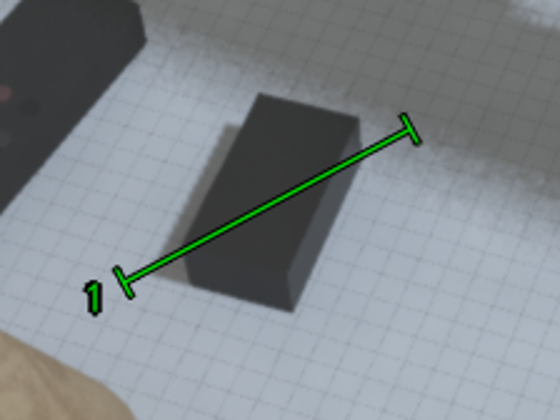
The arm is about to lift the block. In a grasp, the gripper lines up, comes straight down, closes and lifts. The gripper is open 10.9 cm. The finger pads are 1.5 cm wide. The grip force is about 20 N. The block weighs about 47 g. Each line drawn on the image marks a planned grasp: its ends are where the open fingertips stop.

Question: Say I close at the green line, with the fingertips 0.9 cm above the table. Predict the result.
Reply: It's held firmly, and lifts cleanly.
